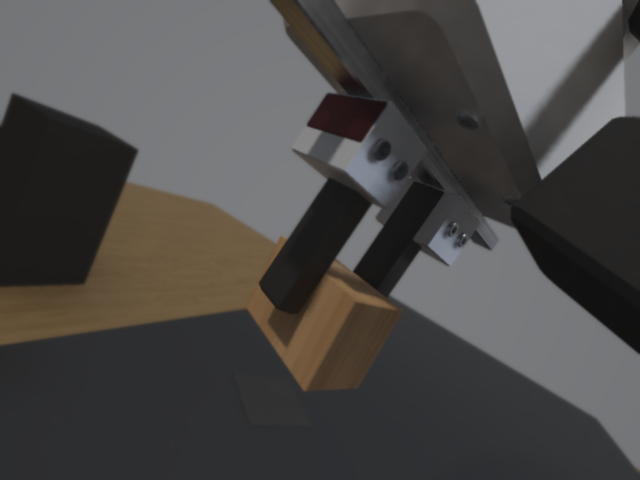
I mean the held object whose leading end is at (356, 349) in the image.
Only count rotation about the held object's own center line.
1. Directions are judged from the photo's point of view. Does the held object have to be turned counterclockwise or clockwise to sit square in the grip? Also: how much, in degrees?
clockwise, 9°

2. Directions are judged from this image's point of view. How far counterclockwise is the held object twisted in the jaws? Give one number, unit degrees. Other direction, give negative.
9

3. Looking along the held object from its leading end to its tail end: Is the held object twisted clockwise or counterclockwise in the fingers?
counterclockwise
